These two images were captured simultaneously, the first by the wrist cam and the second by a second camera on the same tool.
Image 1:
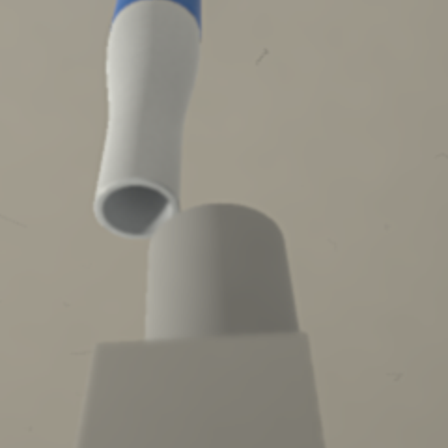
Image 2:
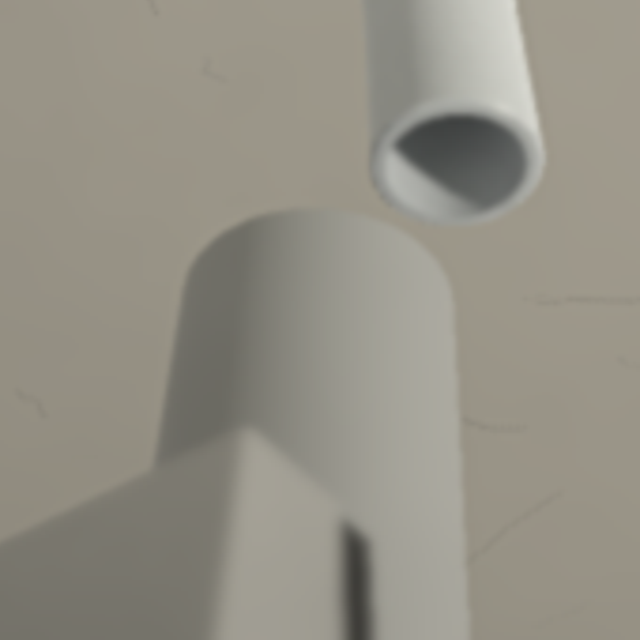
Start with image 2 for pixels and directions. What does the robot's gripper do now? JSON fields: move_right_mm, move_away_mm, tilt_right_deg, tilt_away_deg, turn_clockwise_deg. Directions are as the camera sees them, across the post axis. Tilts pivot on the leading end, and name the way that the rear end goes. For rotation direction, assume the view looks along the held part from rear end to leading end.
{"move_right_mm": 9.1, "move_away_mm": -4.6, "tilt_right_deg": 2, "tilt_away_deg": 1, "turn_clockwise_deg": 0}
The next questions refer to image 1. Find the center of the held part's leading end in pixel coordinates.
(217, 248)
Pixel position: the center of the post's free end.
(137, 210)
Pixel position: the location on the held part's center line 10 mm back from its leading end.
(221, 323)
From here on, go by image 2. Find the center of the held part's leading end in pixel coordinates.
(317, 303)
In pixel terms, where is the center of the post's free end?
(456, 166)
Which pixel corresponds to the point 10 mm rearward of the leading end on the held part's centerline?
(309, 449)
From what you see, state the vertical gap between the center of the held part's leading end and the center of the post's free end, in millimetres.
6.2 mm
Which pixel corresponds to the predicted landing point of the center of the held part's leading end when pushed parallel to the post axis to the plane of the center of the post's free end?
(318, 225)
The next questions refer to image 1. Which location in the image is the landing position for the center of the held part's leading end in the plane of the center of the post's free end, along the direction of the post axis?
(216, 210)
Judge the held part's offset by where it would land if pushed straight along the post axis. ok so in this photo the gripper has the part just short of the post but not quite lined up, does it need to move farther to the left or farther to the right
farther to the left
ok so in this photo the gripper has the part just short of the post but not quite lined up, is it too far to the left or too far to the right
too far to the right
